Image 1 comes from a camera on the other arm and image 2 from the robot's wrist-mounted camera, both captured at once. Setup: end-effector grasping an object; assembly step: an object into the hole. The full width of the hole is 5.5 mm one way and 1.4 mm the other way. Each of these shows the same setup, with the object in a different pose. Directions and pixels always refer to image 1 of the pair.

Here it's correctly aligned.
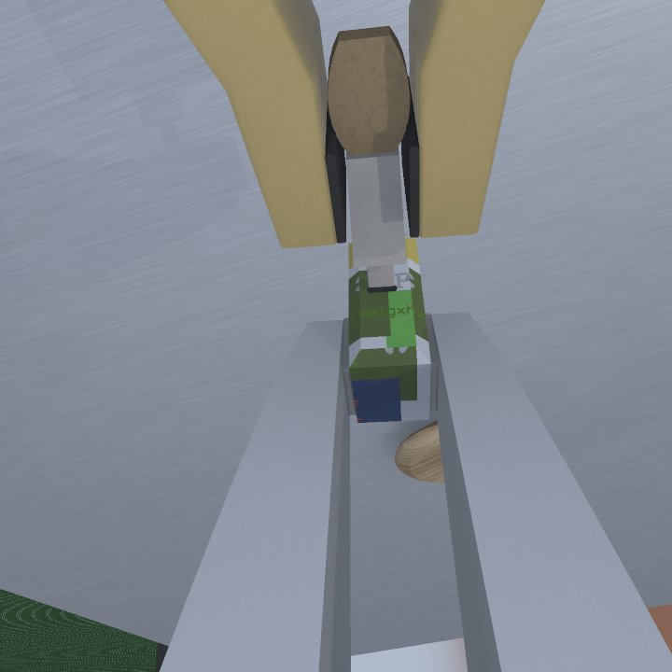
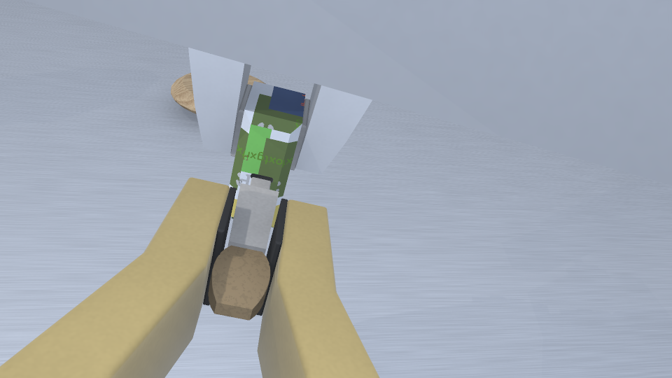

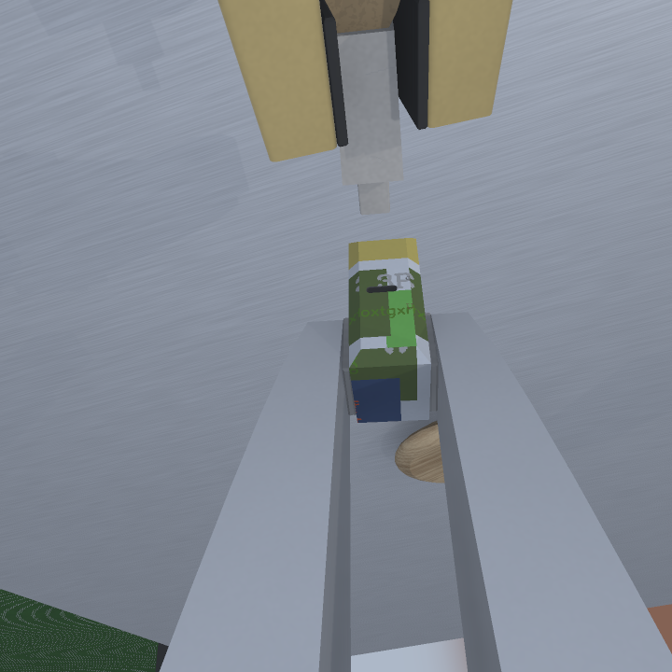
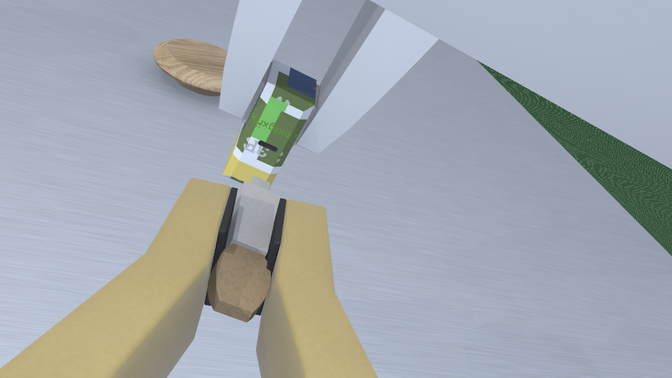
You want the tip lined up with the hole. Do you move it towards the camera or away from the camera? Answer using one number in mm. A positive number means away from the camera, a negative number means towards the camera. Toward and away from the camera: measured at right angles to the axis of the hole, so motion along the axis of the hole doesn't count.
0

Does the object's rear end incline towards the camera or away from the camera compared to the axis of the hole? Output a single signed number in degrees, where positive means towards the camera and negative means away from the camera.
0

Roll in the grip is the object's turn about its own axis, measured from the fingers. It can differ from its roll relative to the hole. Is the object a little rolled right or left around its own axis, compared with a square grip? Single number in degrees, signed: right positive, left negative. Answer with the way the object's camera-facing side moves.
-13
